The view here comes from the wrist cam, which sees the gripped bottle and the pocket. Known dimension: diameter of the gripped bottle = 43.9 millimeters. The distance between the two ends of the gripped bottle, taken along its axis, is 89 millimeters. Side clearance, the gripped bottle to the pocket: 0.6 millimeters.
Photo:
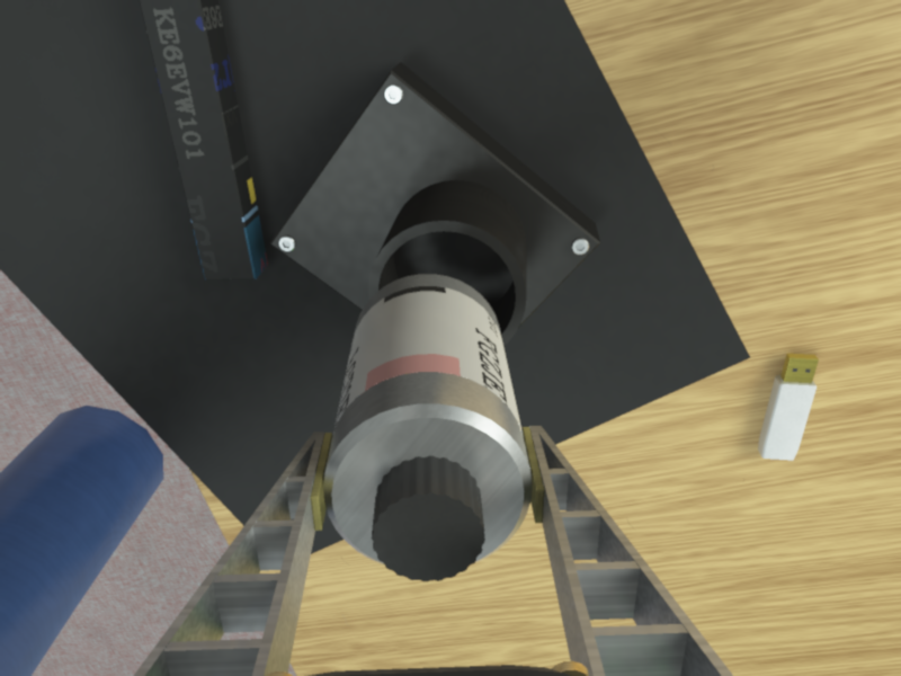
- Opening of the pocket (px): (446, 297)
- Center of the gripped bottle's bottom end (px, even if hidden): (427, 339)
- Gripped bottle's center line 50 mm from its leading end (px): (427, 429)
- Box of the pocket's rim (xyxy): [378, 231, 515, 357]
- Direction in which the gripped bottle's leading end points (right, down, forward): [-0.03, -0.43, 0.90]
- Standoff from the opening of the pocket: 21 mm
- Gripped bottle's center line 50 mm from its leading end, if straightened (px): (402, 435)
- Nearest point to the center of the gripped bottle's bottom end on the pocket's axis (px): (439, 326)
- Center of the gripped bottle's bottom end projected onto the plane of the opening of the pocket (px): (435, 309)
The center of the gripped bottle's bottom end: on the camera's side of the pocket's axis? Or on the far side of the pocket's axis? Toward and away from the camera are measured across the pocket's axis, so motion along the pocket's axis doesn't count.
Far side
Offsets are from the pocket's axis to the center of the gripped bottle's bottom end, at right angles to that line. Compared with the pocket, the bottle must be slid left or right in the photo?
Right
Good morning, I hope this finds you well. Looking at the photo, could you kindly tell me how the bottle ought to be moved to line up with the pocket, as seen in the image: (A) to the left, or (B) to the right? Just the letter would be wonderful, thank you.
B
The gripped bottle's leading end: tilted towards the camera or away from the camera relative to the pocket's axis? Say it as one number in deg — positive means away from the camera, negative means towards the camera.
3.8
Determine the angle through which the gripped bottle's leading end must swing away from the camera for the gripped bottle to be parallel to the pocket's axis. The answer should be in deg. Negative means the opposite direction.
-3.8
